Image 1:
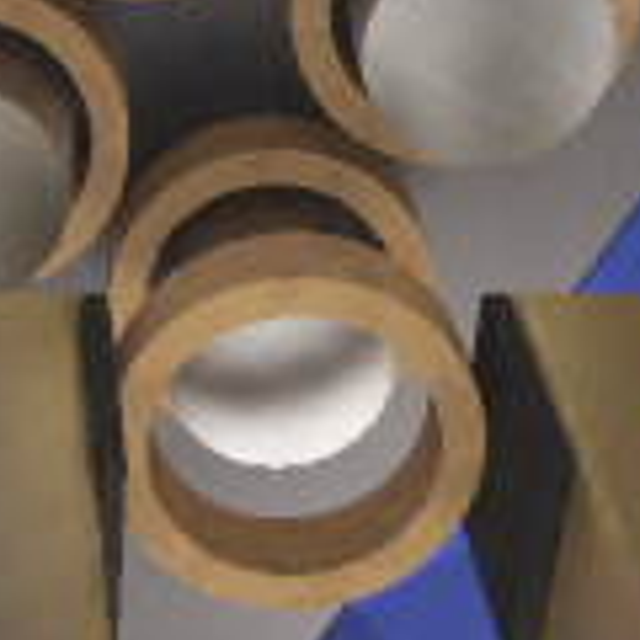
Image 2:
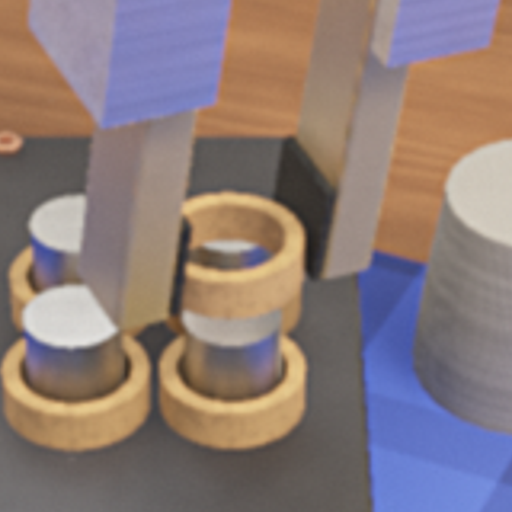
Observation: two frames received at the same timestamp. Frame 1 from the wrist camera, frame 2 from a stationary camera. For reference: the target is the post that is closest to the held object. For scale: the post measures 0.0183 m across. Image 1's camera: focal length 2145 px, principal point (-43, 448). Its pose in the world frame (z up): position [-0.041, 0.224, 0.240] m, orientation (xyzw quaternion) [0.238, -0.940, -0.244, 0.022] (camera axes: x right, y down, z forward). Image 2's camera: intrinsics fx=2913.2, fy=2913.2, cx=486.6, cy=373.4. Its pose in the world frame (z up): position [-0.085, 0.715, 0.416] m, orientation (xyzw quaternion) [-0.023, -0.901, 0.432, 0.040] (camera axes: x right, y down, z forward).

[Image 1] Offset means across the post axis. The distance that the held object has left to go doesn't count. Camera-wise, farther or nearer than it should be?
Nearer
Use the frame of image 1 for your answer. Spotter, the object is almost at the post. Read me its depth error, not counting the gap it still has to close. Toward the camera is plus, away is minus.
+1 mm
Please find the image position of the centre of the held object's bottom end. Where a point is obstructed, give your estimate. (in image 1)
(286, 397)
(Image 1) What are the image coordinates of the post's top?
(278, 365)
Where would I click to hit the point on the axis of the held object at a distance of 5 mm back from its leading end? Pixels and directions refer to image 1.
(290, 427)
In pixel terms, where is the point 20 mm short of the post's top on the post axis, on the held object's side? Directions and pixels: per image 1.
(294, 486)
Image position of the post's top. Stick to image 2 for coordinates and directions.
(232, 315)
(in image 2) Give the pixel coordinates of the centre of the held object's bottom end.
(228, 275)
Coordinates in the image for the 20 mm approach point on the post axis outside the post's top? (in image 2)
(232, 228)
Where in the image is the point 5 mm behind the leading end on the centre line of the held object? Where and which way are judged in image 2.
(228, 253)
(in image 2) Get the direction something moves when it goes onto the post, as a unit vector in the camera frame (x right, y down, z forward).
[-0.05, 0.78, 0.62]
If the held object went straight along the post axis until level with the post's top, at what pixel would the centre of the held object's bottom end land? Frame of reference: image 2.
(228, 311)
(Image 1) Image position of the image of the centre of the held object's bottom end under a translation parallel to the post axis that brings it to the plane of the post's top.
(279, 349)
